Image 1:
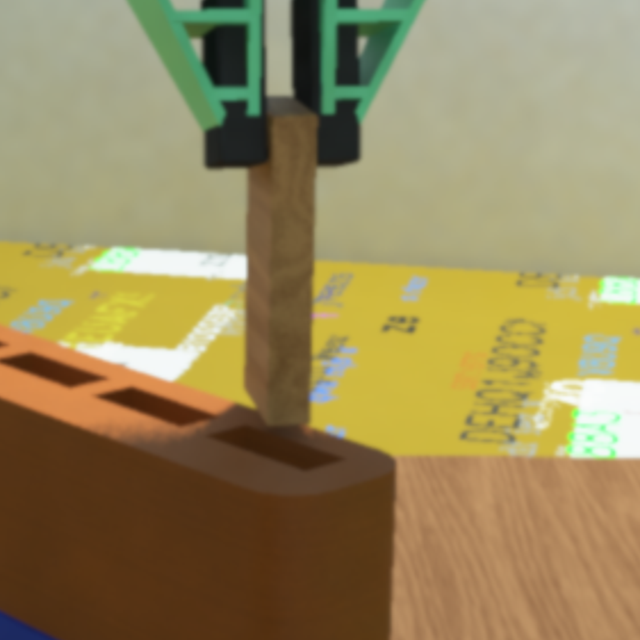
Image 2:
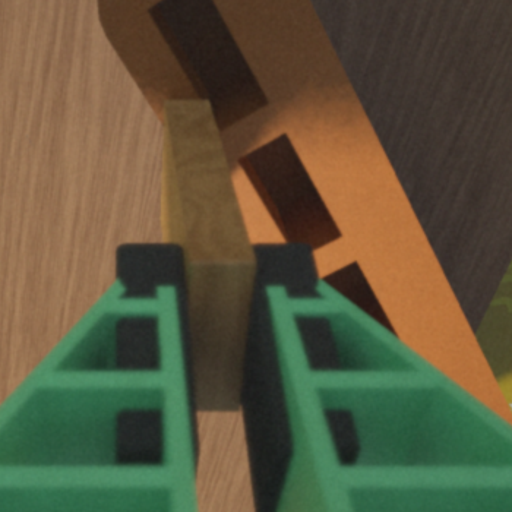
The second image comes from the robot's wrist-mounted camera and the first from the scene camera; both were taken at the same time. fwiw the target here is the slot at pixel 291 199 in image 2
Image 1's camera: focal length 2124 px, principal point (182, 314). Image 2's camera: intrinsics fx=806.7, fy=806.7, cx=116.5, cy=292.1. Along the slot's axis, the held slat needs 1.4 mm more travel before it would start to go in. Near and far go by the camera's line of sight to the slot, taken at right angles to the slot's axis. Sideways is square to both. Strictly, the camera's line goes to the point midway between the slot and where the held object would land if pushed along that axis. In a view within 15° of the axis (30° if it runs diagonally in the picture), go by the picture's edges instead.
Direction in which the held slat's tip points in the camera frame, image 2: [-0.01, -0.54, 0.84]
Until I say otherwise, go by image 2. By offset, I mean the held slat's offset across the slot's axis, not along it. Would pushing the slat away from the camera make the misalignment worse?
No
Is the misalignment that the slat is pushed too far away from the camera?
No
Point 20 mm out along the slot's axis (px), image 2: (318, 264)
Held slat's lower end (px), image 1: (276, 406)
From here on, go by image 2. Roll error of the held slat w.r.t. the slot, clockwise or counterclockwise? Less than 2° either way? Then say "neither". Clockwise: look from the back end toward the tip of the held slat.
Clockwise
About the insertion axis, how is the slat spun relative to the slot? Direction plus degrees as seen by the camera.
CW 33°
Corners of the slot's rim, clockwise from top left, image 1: (91, 395), (132, 386), (221, 416), (180, 427)
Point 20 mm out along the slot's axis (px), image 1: (155, 279)
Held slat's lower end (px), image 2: (183, 161)
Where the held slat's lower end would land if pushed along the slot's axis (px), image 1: (276, 415)
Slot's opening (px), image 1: (155, 406)
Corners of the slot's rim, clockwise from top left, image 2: (236, 159), (285, 132), (343, 236), (296, 260)
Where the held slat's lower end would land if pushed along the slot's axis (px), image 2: (182, 157)
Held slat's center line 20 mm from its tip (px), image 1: (278, 278)
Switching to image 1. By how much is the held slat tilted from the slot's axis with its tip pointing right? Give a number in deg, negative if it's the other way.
0
